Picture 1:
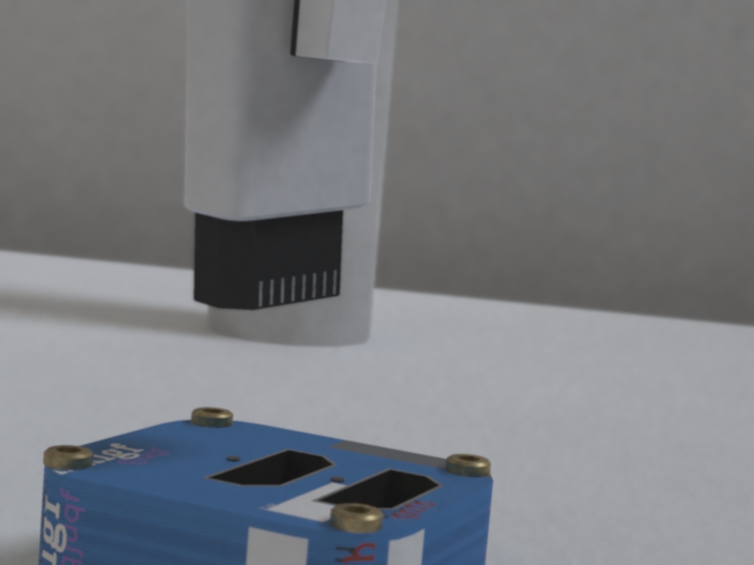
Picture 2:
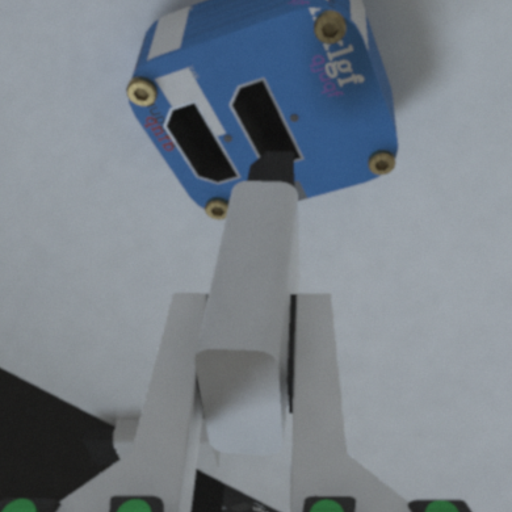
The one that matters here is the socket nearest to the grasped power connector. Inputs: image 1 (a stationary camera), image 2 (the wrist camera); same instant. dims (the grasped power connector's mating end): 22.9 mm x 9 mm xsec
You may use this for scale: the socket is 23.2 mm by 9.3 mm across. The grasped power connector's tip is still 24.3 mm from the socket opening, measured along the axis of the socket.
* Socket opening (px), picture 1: (278, 469)
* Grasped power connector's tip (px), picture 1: (277, 297)
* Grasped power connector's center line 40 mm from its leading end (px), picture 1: (285, 12)
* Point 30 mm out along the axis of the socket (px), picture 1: (294, 260)
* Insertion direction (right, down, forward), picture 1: [-0.08, 0.99, 0.11]
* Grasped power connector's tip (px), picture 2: (273, 196)
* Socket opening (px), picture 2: (264, 126)
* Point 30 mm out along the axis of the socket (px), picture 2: (257, 215)
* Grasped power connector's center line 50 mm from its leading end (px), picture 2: (245, 383)
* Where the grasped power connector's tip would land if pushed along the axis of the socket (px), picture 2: (278, 126)
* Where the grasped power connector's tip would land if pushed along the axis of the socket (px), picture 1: (264, 464)

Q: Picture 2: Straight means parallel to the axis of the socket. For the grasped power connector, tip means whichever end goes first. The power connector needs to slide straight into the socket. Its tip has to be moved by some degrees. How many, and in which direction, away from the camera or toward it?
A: 5 degrees, toward the camera.

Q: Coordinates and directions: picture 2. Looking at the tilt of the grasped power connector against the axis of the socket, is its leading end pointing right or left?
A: Right

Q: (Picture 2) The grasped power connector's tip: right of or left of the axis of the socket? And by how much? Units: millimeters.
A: Right, 3.2 mm

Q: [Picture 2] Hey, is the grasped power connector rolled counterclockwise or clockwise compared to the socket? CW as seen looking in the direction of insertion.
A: Clockwise

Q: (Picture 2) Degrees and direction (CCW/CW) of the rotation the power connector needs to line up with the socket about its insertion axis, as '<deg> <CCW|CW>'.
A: 20 CCW

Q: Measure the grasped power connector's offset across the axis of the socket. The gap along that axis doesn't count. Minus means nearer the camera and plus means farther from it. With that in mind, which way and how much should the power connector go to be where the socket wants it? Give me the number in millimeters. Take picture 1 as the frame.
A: -2.4 mm

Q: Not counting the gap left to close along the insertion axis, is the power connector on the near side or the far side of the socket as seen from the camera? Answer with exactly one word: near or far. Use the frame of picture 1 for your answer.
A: far
